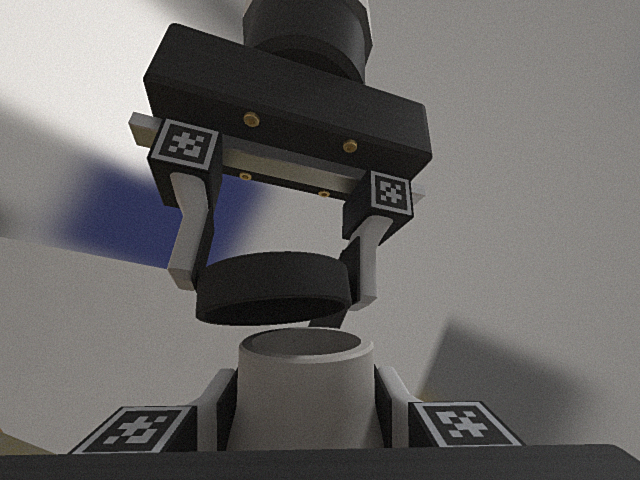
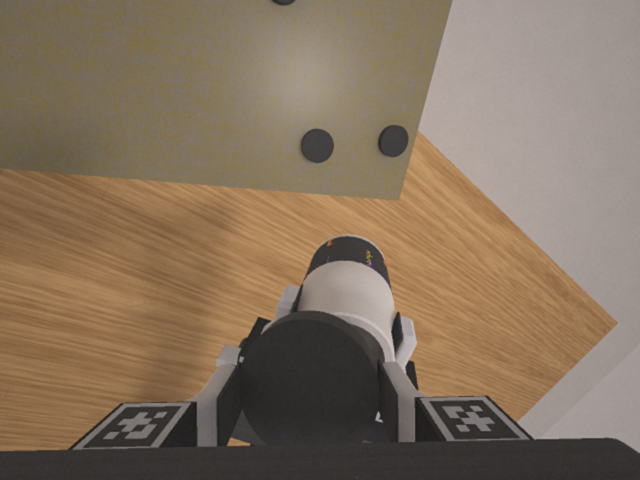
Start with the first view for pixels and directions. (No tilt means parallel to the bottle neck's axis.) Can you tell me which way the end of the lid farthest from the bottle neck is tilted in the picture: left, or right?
Left
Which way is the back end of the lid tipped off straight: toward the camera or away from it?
The back end is tipped away from the camera.
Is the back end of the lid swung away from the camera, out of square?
Yes
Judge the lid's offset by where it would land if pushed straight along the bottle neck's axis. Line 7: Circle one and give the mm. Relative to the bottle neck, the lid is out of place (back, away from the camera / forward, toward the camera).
Forward, toward the camera, 1.9 mm
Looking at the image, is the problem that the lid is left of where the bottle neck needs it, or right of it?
It's left of it.
